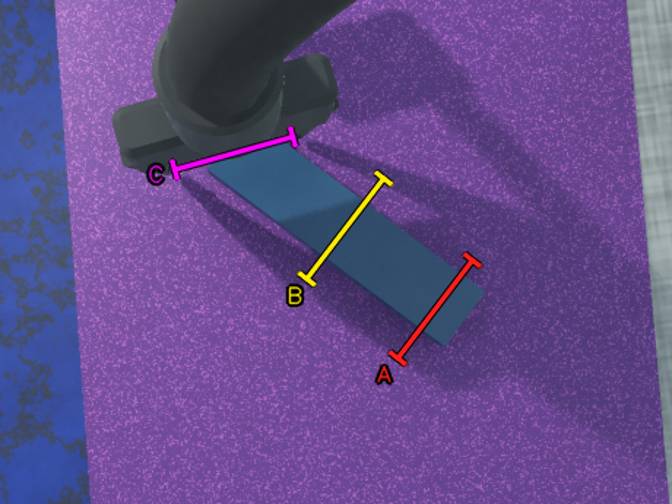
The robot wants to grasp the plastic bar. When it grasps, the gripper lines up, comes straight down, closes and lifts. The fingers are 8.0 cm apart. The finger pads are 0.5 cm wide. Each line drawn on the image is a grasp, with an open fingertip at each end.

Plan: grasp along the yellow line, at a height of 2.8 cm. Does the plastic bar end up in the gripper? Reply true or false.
false
